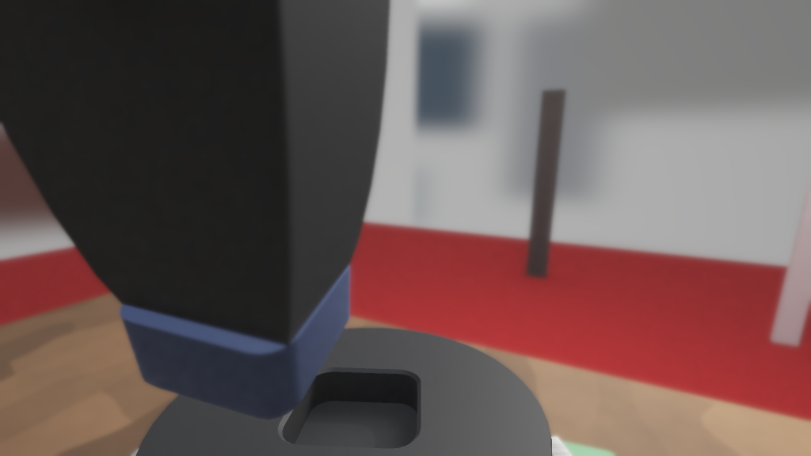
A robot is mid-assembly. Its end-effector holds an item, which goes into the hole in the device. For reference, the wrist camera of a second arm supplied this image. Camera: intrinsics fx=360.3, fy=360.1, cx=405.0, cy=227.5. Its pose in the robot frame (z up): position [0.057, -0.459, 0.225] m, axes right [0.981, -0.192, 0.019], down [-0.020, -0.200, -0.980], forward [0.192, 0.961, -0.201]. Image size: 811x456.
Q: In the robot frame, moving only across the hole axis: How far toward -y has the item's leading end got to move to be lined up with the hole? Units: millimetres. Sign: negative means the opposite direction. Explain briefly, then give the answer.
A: Move to the right ≈ 14.6 mm, along [1.00, 0.06, -0.01]
Move further from the camera ≈ 10.8 mm, along [-0.06, 0.99, -0.08]
y: 14.6 × 0.06 + 10.8 × 0.99 = 11.6 mm
Answer: -11.6
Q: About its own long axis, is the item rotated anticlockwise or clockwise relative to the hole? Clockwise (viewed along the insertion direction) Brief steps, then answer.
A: Across its tip, its midline runs from [197, 327] to [324, 360]
Matched to the hole, that would run from [189, 336] to [329, 350]
So it's rolled about 10° clockwise
Answer: clockwise
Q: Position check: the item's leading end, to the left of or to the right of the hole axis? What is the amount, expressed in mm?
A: left, 14.6 mm
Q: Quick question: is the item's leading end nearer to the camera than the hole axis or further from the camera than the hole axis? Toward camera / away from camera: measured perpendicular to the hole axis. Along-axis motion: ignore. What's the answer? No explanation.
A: nearer
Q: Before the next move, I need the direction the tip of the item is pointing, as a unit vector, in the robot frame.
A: [-0.01, 0.26, -0.97]
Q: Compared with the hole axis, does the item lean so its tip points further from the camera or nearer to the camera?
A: further
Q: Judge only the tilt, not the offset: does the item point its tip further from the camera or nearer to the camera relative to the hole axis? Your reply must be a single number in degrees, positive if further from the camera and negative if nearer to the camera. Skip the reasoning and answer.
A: 20
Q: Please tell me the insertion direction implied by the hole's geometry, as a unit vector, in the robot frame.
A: [-0.01, -0.08, -1.00]
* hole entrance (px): [357, 400]
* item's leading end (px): [258, 343]
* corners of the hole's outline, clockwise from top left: [315, 368], [418, 371], [416, 446], [273, 440]
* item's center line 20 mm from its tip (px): [240, 208]
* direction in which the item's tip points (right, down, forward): [-0.08, 0.89, 0.44]
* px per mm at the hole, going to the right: 5.6
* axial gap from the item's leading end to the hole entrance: 17.3 mm
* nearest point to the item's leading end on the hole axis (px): [356, 308]
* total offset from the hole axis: 18.2 mm
